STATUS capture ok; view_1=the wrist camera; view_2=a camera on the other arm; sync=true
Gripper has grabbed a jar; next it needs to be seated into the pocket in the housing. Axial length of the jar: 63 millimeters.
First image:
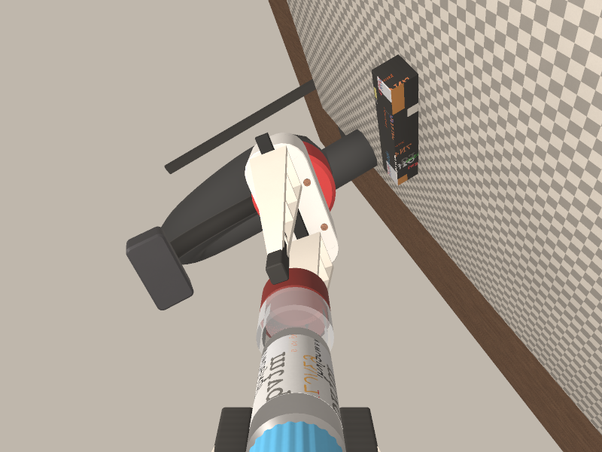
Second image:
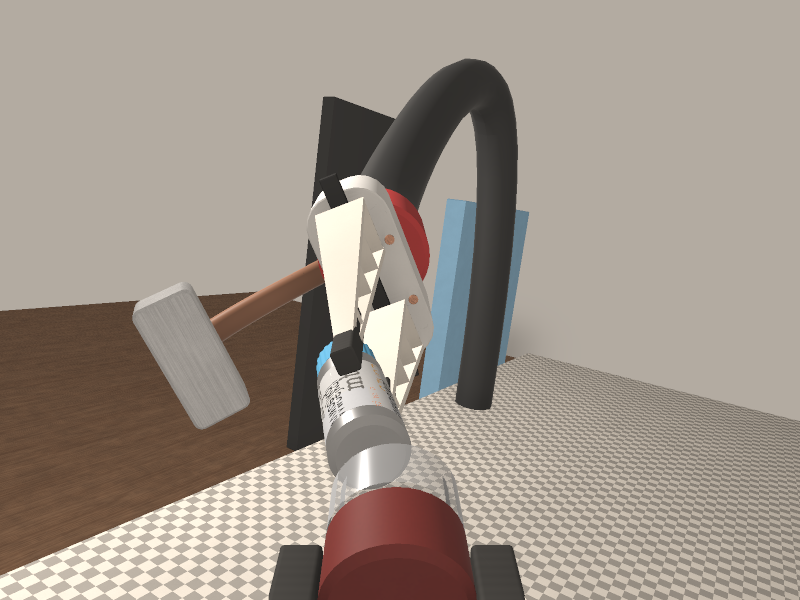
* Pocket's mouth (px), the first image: (295, 338)
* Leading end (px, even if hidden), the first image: (296, 357)
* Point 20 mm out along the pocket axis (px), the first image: (295, 373)
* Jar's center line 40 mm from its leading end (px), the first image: (296, 434)
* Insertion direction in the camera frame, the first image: [0.00, -0.36, 0.93]
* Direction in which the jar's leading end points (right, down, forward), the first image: [0.00, -0.19, 0.98]
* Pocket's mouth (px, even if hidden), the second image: (394, 497)
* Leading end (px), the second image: (371, 456)
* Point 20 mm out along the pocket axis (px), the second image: (393, 447)
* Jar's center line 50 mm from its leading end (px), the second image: (350, 379)
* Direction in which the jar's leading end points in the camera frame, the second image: [0.19, 0.29, -0.94]
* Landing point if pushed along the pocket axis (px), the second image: (369, 506)
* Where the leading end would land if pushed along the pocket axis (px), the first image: (296, 323)

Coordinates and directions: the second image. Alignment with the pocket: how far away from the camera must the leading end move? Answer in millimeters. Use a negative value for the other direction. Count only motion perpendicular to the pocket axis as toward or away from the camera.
-2.8

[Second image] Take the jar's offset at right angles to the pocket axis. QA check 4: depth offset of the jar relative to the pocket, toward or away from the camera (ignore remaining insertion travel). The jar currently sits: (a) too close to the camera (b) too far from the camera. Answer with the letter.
b

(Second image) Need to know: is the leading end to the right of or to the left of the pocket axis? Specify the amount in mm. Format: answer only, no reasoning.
Left, 6.0 mm

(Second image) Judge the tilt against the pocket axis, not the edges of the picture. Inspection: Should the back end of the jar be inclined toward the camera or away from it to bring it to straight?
The back end should be inclined 3.8° toward the camera.

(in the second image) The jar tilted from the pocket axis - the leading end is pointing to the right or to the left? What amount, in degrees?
Right, 9.7 deg

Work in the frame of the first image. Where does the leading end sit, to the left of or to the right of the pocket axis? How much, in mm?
Right, 0.4 mm

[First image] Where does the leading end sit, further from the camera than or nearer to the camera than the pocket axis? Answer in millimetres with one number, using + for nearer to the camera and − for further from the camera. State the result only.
6.6

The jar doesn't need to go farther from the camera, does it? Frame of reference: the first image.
Yes, it does.
